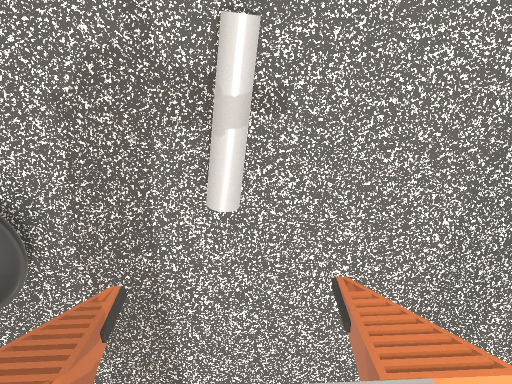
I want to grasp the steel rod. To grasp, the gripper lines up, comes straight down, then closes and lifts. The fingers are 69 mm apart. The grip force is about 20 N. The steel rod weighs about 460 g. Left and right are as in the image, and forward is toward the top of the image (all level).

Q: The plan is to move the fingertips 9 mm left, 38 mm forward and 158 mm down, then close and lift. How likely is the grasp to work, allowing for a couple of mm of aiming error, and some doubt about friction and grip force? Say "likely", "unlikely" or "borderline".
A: likely
